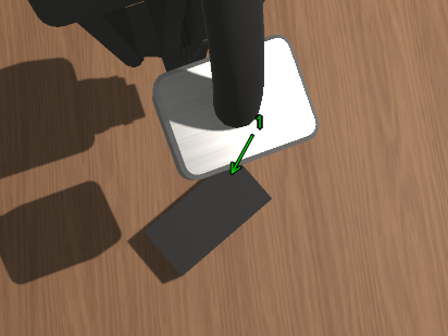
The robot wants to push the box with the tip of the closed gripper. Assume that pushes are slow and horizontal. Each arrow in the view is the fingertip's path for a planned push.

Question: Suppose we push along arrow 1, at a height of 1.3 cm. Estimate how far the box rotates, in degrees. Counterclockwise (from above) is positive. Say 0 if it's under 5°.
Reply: 0
